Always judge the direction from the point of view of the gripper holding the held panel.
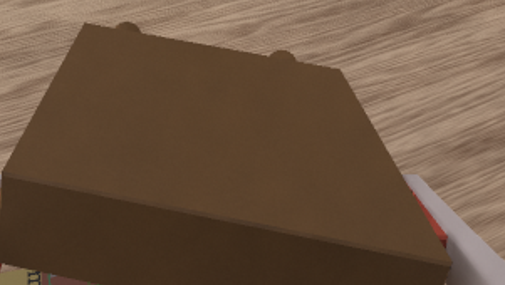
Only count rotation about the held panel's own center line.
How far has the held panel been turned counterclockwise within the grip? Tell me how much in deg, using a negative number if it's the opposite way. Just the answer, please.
-9
